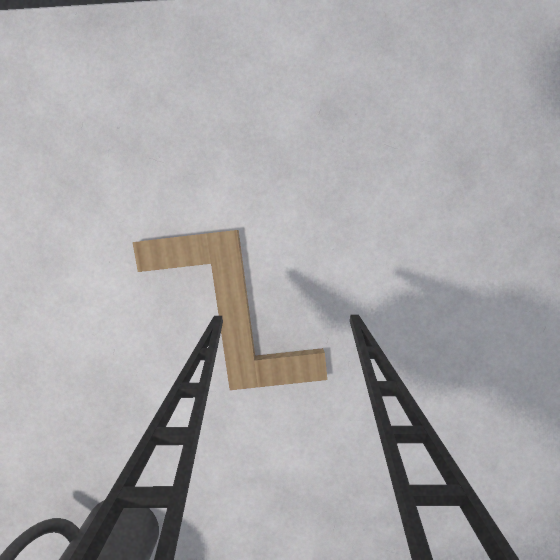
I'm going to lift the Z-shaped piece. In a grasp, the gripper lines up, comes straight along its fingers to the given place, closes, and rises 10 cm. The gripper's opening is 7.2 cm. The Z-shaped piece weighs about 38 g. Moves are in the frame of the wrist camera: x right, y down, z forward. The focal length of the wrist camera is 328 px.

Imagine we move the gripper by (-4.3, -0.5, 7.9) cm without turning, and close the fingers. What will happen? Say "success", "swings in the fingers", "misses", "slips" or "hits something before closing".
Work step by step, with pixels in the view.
Open fingertips: (186, 301) and (275, 300)
Their height above the table: 0.7 cm
Way in: clear.
The fingers overlap it by 0.5 cm from their tips.
Width at the pads: 2.3 cm
Once gripped, the pads press on it about 5° from head-on.
Weight: about 38 g
Center of mass: (234, 311)
The pads can hold that.
Answer: success
